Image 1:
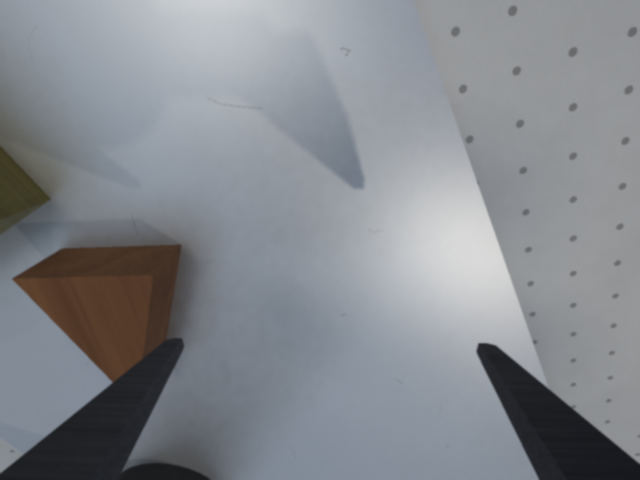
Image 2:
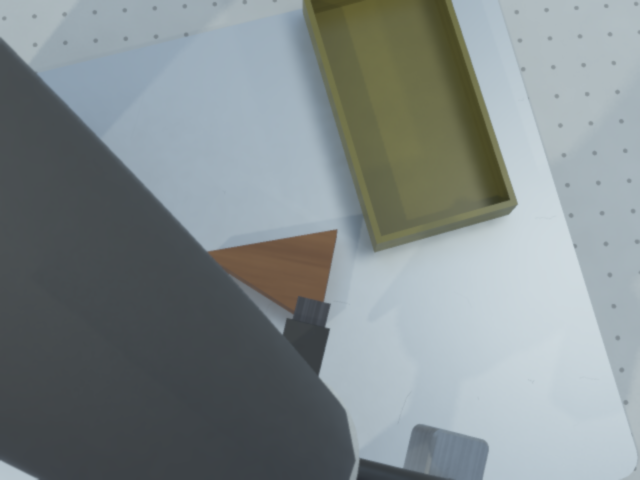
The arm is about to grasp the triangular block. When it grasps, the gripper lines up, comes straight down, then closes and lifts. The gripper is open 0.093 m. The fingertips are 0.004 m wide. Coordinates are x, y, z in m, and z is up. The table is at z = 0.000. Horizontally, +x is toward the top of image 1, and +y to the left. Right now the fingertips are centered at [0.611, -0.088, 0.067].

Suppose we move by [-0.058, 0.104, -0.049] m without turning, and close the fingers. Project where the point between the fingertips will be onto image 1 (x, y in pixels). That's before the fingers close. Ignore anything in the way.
[134, 358]

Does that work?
Yes

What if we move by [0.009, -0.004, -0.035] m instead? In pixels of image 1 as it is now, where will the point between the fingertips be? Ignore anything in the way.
[339, 264]

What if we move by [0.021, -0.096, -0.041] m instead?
[573, 234]
